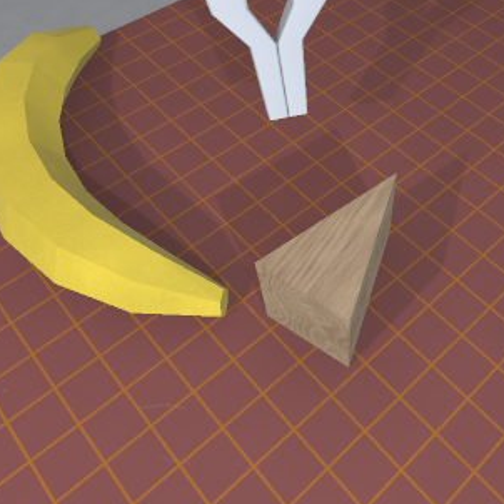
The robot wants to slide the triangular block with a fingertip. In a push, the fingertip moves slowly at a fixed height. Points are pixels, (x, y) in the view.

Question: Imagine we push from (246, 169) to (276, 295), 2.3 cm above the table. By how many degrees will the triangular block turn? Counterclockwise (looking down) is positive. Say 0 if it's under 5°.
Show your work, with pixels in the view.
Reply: In the view, it goes mostly down.
The center of mass is at (336, 276). Projected to the push's height, it's at (336, 268).
The push's line passes left of the center of mass.
Pushing down, left of the center of mass, turns it counterclockwise.
Answer: 28
